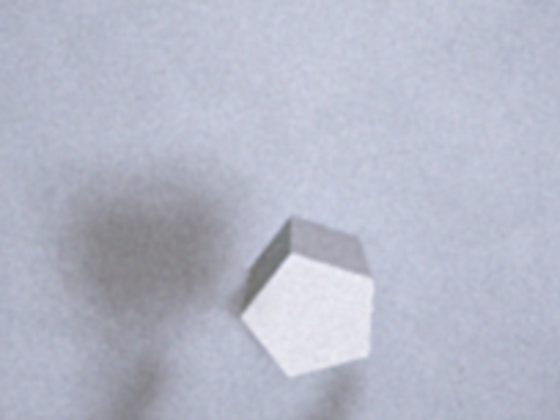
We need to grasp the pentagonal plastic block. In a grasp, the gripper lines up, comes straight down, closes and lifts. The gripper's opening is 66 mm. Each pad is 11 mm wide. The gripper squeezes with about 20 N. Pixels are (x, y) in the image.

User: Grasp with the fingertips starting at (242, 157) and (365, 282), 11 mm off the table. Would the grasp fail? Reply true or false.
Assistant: true
